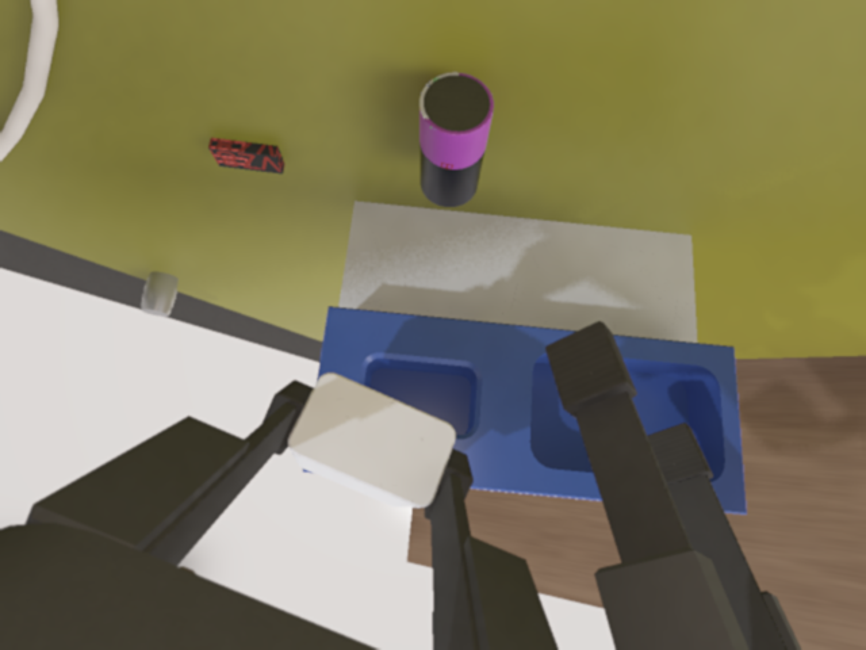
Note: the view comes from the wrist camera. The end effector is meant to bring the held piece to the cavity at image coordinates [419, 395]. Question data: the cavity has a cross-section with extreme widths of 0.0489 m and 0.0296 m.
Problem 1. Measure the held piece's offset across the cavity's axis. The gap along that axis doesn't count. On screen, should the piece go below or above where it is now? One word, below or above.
above
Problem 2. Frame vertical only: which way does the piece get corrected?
Toward the top
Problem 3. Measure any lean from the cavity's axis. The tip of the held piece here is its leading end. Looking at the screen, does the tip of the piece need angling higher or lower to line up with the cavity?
Higher
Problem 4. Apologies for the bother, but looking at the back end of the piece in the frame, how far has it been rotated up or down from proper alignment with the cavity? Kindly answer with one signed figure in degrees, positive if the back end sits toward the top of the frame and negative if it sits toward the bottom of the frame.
+5°
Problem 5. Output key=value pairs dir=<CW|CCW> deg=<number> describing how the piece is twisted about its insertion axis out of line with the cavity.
dir=CW deg=17
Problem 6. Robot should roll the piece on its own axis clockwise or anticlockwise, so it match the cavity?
anticlockwise
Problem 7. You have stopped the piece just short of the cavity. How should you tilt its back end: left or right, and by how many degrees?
Left, 10°
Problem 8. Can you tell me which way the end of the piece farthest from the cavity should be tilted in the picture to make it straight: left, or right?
Left
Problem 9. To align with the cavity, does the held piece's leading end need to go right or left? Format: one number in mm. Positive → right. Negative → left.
+22
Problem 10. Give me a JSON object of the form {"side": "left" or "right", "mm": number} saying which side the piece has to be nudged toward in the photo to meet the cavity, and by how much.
{"side": "right", "mm": 22}
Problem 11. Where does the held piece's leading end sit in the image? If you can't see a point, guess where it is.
(362, 454)
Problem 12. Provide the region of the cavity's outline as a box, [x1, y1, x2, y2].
[358, 355, 478, 435]
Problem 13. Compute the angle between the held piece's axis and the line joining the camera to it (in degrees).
7°
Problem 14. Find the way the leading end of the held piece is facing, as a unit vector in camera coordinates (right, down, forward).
[-0.21, 0.34, 0.92]
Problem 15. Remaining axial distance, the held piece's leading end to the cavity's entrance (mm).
Unclear when looking along the axis: about 0 to 20 mm. A look from the side would settle it.
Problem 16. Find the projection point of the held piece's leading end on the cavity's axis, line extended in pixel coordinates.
(420, 390)
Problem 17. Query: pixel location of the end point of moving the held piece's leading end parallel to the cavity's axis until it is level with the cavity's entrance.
(365, 454)
